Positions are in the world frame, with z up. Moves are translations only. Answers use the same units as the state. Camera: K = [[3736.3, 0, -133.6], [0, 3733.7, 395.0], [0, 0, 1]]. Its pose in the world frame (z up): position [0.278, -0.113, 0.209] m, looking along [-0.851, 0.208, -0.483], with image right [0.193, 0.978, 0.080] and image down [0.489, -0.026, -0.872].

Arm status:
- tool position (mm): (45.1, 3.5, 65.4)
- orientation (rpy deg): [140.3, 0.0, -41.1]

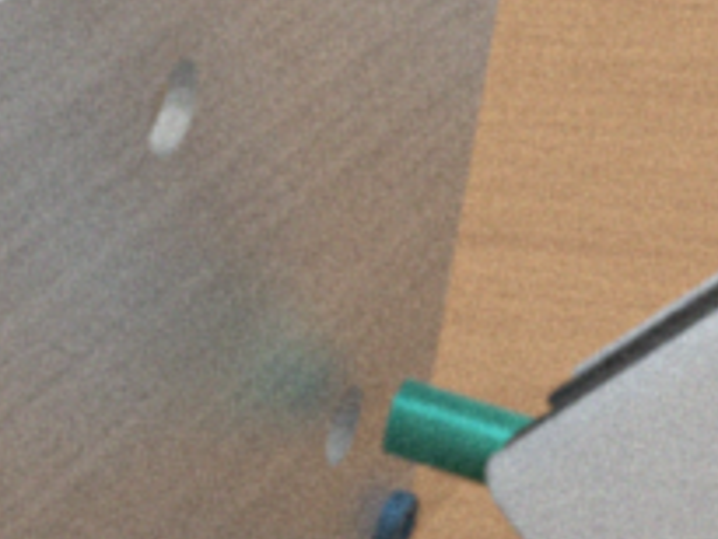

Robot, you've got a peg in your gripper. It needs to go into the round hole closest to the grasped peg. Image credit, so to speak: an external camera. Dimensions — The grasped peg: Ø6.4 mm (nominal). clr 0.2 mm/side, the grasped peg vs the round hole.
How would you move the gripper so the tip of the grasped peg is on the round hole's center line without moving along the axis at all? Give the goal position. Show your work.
Now at (45.1, 3.5, 65.4)
Move by (2.6, -2.3, -0.3)
x: 45.1 + 2.6 = 47.7
y: 3.5 - 2.3 = 1.2
z: 65.4 - 0.3 = 65.1
Answer: (47.7, 1.2, 65.1)
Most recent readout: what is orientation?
[140.3, 0.0, -41.1]
